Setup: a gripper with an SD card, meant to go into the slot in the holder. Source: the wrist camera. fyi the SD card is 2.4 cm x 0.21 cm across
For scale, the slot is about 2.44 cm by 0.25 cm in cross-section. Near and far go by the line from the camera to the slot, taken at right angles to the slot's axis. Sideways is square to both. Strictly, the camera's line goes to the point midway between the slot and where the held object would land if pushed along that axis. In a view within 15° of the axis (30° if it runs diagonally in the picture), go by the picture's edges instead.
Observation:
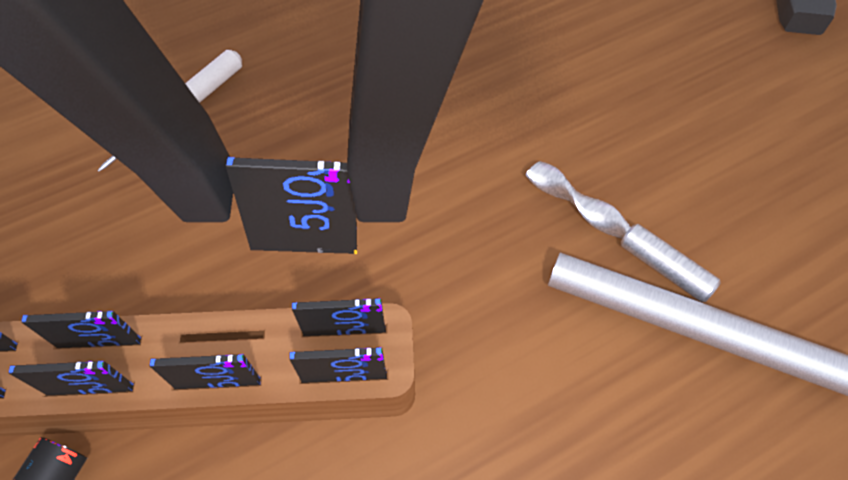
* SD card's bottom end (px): (304, 248)
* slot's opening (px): (221, 335)
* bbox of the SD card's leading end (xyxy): [250, 242, 357, 254]
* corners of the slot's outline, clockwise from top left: (180, 333), (263, 329), (263, 337), (179, 341)
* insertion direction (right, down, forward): [0.00, 0.48, 0.88]
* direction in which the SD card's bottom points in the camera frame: [-0.07, 0.51, 0.86]
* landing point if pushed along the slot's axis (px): (331, 329)
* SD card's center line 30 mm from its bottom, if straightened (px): (279, 173)

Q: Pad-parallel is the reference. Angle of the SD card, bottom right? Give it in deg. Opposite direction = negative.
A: -4

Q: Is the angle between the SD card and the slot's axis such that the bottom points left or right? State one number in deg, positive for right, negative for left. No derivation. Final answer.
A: -5

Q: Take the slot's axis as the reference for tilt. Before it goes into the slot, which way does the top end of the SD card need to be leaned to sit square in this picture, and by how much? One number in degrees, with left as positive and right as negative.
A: 5°
